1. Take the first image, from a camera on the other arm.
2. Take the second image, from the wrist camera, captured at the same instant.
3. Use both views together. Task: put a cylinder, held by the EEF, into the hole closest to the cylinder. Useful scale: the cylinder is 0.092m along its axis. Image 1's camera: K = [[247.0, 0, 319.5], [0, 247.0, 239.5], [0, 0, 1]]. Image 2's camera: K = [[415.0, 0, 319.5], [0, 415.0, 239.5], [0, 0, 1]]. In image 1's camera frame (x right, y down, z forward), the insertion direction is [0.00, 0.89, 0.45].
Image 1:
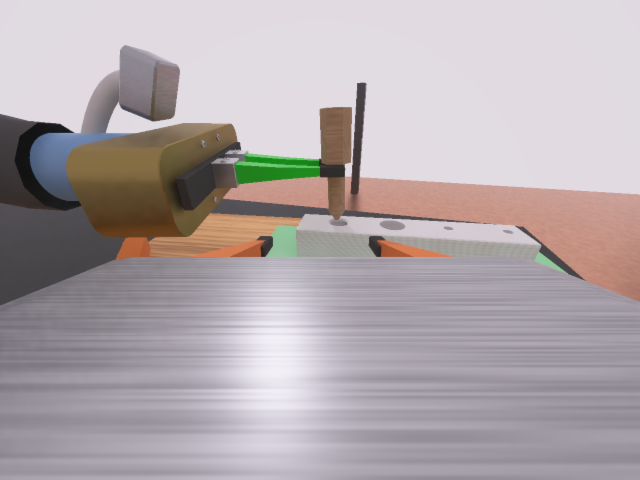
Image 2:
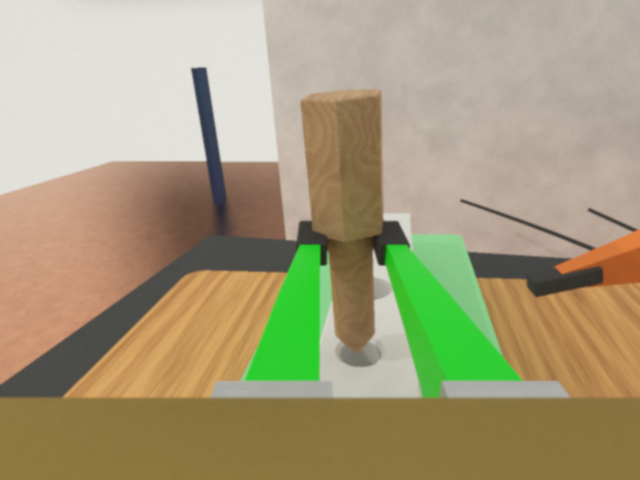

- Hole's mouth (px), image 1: [338, 222]
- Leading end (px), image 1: [336, 219]
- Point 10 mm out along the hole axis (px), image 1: [339, 211]
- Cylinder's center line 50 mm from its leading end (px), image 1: [336, 163]
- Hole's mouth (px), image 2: [360, 350]
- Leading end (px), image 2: [355, 349]
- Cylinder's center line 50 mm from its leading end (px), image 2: [349, 228]
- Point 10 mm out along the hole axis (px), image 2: [359, 328]
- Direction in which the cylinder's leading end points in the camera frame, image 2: [0.08, 0.90, 0.42]
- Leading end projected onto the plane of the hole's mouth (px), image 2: [356, 353]
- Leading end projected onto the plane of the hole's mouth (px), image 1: [336, 221]
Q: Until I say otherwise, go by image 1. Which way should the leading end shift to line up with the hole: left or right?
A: Right
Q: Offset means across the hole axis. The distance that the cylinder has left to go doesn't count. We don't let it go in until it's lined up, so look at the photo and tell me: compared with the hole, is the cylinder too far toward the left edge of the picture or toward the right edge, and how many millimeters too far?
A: Toward the left edge, 2 mm
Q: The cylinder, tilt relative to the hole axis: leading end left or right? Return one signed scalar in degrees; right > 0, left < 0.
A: 3
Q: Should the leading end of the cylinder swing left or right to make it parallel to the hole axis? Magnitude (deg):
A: Left, 3 degrees
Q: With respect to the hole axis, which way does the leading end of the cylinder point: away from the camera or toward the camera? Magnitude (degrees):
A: Toward, 1 degree
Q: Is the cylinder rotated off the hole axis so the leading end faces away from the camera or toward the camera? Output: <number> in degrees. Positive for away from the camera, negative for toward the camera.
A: -1
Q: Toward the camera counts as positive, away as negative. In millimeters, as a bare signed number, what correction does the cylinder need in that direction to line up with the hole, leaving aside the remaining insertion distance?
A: 1
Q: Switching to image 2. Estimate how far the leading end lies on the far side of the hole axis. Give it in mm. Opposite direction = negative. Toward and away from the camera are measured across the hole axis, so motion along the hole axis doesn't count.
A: -2
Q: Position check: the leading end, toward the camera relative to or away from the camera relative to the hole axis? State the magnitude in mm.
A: Toward, 2 mm
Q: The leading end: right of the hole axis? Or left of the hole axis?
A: Left
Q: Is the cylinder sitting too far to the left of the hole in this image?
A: Yes
